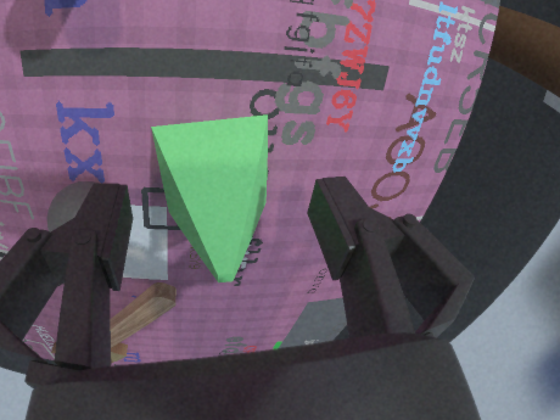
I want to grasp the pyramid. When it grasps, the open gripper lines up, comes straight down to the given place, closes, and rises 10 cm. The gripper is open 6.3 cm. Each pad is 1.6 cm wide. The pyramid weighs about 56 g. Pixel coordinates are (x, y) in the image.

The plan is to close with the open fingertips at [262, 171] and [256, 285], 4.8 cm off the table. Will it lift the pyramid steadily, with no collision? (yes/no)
yes
